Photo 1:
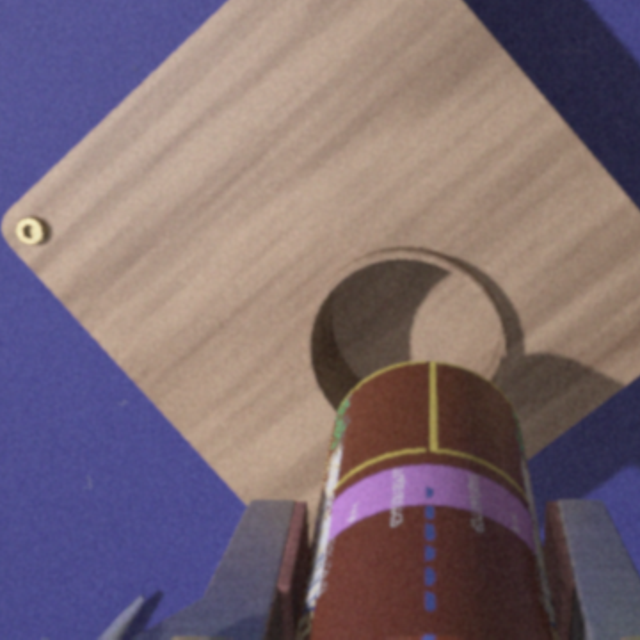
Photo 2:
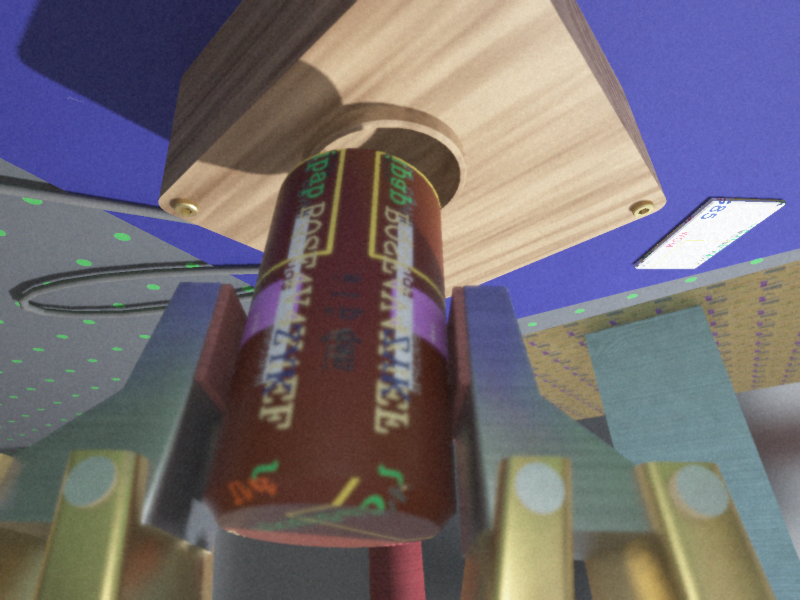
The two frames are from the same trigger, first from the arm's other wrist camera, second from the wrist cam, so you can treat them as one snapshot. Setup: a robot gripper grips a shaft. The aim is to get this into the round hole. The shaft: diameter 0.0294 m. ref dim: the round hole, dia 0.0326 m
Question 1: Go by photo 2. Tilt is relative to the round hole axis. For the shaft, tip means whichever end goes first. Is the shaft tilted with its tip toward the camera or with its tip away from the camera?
It's tilted 11° with its tip away from the camera.
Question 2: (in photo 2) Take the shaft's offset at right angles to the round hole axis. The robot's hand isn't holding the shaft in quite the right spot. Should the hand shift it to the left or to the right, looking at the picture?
It should shift it to the right.
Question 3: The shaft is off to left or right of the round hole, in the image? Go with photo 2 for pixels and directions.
Left
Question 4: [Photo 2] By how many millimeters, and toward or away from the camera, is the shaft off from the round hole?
9.2 mm toward the camera.
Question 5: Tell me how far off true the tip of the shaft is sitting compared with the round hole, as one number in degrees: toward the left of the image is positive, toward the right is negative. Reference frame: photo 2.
-5°
